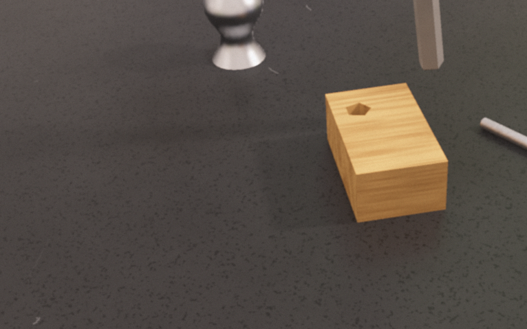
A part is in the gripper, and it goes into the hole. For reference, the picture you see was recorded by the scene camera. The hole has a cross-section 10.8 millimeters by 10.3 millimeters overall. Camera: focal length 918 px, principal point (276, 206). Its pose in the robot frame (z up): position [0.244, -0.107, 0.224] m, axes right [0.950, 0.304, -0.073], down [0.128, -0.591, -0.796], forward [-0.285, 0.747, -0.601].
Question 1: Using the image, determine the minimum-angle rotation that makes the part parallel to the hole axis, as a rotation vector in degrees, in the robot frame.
[-5, 5, 0]
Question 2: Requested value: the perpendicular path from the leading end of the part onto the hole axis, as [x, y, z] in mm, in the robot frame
[-24.5, -34.9, 0.0]
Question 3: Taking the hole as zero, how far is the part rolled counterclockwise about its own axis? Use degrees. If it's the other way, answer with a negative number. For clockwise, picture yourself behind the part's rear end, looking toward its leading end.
-2
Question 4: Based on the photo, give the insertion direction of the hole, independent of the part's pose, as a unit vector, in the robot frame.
[0.00, 0.00, -1.00]
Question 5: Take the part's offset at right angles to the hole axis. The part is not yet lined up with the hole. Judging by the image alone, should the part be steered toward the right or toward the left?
Toward the left
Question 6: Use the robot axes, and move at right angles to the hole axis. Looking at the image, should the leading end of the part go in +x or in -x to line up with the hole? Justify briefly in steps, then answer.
Move right ≈ -31.0 mm, along [0.98, 0.20, 0.00]
Move away from the camera ≈ -29.3 mm, along [-0.20, 0.98, 0.00]
x: -31.0 × 0.98 + -29.3 × -0.2 = -24.5 mm
Answer: -x
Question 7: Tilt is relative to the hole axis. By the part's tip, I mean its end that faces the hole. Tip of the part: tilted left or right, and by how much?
Right by 6°
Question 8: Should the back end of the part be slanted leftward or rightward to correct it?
It should be slanted rightward.
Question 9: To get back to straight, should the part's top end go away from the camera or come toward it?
Away
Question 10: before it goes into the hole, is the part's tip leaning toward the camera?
no
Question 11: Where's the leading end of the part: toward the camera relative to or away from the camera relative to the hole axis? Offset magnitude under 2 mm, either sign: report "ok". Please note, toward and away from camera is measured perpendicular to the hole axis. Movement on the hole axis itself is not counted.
away
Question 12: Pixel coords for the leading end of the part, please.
(431, 64)
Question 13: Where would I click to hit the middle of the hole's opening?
(357, 109)
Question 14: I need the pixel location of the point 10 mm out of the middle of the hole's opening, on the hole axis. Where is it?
(357, 88)
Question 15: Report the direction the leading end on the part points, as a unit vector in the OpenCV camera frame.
[0.18, 0.75, 0.64]
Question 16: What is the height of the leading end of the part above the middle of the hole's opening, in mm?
4.6 mm
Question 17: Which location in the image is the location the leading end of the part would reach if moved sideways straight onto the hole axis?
(357, 100)
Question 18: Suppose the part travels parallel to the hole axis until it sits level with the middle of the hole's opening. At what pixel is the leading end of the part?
(431, 74)
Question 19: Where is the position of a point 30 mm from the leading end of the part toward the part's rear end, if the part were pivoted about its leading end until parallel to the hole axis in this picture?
(433, 1)
